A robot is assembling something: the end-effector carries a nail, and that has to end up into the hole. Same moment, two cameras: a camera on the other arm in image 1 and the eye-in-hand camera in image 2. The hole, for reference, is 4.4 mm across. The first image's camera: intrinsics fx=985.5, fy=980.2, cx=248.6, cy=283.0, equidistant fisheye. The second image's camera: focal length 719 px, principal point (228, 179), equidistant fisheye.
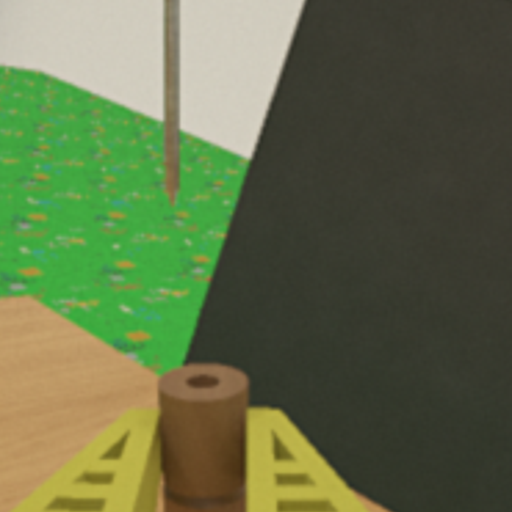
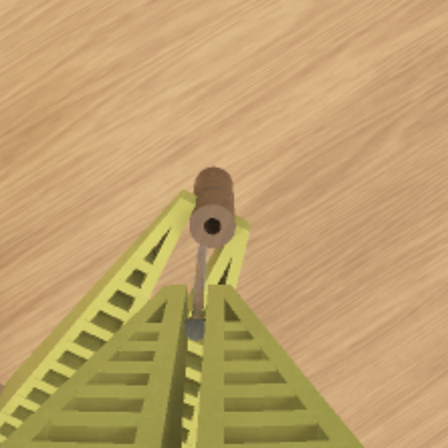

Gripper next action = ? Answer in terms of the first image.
Tilt the nail's tail end 2° away from the camera, pivoting on its leading end. Shift the nail 3.3 mm right and 2.8 mm toward the camera. Then guide it straight in.
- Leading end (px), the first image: (172, 206)
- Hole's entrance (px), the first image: (202, 381)
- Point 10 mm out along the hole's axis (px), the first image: (201, 308)
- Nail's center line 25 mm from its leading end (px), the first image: (171, 4)
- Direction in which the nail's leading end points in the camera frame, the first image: [-0.01, 0.94, 0.35]
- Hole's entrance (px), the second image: (212, 226)
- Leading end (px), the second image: (202, 243)
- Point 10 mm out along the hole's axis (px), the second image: (212, 240)
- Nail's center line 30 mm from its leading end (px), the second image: (197, 307)
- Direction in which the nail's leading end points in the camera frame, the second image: [0.00, -0.30, 0.95]
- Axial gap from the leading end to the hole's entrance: 22.6 mm
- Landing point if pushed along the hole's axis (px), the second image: (204, 211)
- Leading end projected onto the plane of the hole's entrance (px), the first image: (176, 373)
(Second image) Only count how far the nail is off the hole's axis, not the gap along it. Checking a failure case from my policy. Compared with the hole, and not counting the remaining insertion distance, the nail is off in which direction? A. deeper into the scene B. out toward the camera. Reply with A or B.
B
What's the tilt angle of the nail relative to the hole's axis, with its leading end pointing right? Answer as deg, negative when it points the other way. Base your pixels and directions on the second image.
0
